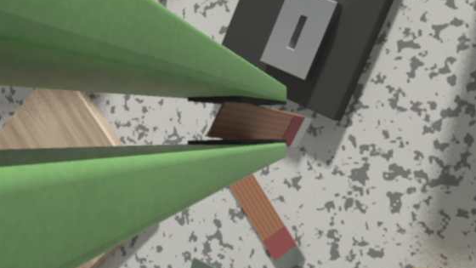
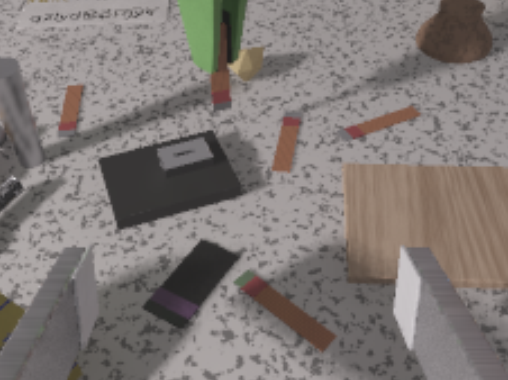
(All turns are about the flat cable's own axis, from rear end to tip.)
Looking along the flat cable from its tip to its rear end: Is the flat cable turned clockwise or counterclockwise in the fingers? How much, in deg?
counterclockwise, 28°
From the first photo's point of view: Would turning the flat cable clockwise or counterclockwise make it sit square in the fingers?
counterclockwise
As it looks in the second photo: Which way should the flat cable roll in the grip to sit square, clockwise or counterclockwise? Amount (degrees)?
counterclockwise, 28°
